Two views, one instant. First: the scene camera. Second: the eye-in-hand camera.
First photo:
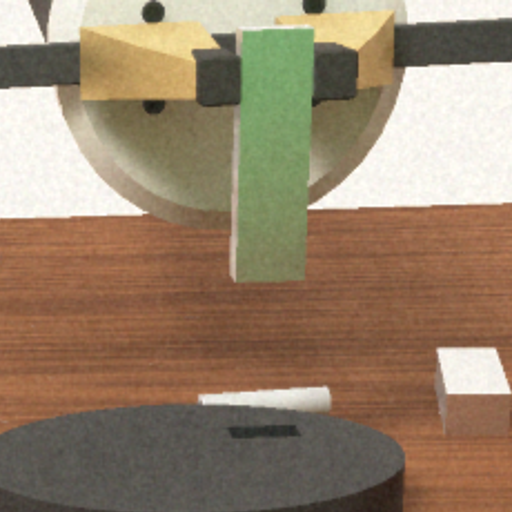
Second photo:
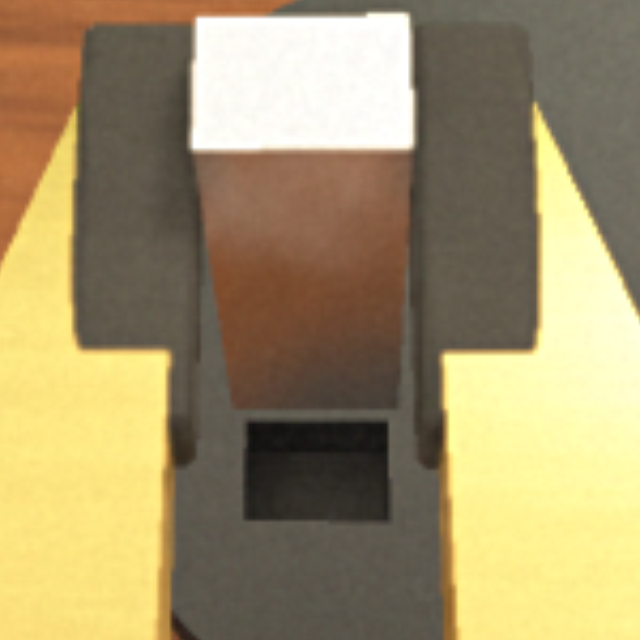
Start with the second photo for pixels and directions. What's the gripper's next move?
It's lined up and straight, so slide it straight in.
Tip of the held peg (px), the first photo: (266, 277)
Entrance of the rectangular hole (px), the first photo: (264, 431)
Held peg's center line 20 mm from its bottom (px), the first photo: (270, 170)
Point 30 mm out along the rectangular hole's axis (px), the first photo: (267, 279)
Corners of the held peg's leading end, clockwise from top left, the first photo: (229, 274), (297, 272), (304, 280), (235, 282)
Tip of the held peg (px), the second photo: (315, 354)
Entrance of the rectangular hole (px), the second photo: (316, 470)
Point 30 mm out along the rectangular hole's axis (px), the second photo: (314, 353)
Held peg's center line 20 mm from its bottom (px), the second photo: (310, 253)
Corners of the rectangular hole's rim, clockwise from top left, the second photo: (244, 420), (387, 421), (390, 522), (243, 520)
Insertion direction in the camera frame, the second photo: [0.05, 0.55, 0.84]
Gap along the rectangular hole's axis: 30.3 mm
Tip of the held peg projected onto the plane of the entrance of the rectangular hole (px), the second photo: (317, 472)
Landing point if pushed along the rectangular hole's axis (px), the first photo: (263, 431)
